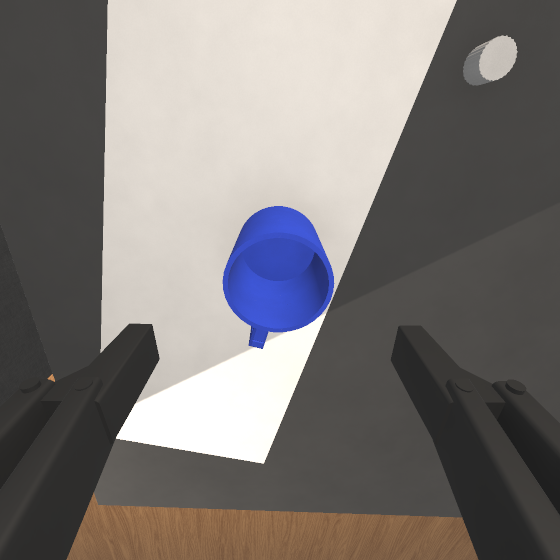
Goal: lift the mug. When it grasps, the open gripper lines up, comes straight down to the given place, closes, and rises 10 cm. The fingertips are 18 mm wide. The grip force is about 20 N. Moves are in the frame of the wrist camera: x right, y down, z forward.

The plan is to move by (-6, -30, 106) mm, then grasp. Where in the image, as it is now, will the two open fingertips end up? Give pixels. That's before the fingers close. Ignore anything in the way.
(208, 274) and (333, 275)

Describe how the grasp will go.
It's held firmly, and lifts cleanly.

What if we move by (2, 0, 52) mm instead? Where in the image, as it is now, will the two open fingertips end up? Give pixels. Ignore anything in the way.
(197, 323) and (362, 324)
